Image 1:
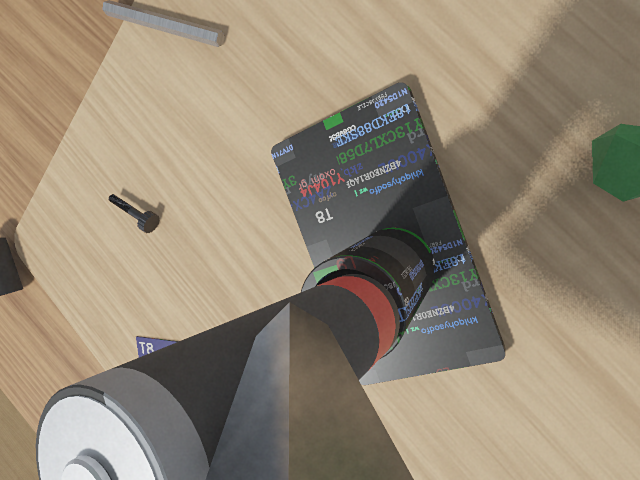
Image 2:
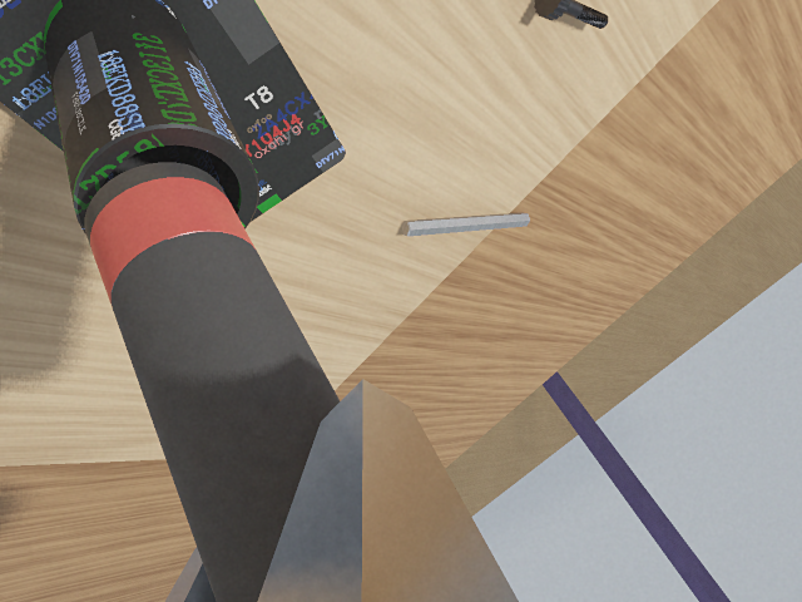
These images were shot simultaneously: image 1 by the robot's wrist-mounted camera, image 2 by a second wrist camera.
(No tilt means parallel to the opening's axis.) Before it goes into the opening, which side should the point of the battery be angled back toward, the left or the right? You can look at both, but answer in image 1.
It should be angled back toward the left.
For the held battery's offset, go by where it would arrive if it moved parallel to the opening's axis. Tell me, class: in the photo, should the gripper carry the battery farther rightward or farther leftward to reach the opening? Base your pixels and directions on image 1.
It should carry it farther leftward.
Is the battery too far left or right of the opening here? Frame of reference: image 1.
right
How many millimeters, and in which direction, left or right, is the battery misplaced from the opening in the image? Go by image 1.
2.7 mm, right
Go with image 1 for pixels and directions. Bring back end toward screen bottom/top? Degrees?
Toward screen bottom, 4°
